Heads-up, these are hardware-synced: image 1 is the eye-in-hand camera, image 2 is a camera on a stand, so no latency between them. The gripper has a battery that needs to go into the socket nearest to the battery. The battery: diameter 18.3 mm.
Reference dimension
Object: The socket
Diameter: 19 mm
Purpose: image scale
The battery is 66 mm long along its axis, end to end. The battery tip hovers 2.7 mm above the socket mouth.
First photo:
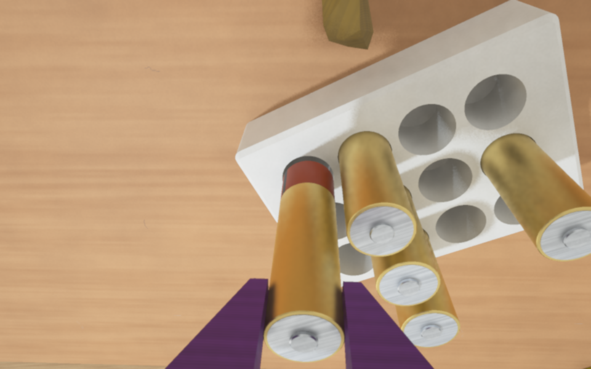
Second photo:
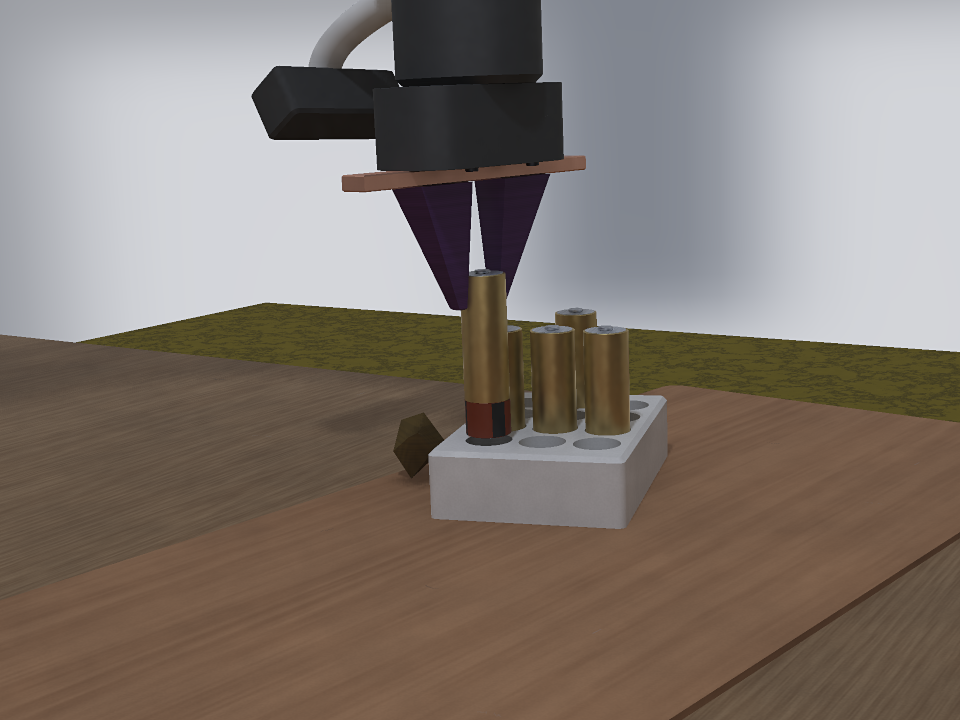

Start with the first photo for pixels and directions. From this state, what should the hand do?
It's lined up and straight, so slide it straight in.
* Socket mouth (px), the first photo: [307, 178]
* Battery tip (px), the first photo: [308, 182]
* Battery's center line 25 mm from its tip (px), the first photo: [306, 226]
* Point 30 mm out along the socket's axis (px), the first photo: [306, 231]
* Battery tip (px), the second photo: [488, 433]
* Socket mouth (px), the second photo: [489, 439]
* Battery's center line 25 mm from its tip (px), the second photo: [486, 372]
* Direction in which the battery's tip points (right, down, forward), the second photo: [0.04, 0.98, 0.19]
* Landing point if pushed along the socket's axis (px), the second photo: [489, 439]
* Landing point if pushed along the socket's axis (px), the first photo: [308, 178]
